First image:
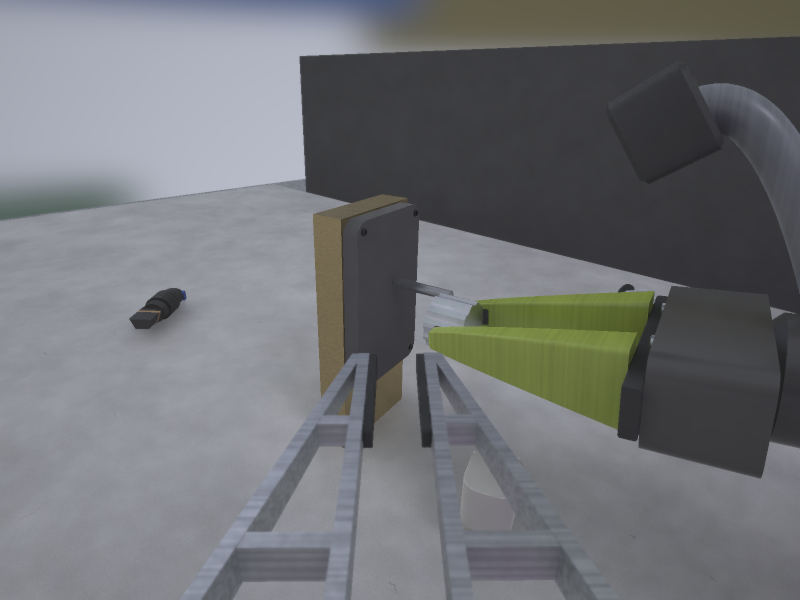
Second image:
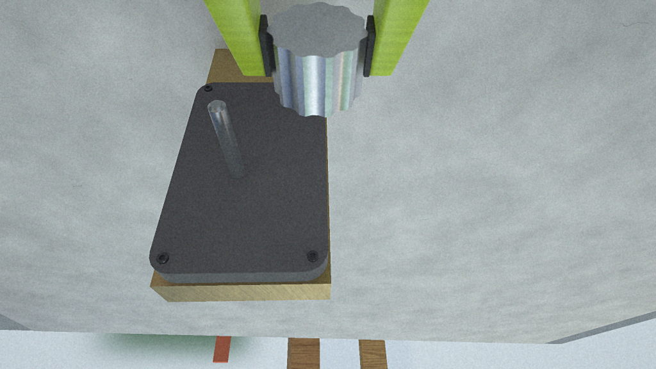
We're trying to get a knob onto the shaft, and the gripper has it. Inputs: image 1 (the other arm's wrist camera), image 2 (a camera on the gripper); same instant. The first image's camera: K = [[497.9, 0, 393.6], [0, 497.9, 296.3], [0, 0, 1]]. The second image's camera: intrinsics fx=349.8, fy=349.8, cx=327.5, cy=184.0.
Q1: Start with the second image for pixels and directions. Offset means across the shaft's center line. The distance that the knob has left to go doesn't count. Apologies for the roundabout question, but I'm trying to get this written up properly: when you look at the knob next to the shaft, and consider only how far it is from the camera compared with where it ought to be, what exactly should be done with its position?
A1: Move it farther from the camera
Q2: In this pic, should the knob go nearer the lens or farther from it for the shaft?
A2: Farther
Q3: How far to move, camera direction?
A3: 7 mm away from the camera.
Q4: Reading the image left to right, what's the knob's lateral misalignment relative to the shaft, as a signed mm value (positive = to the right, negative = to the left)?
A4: +32 mm
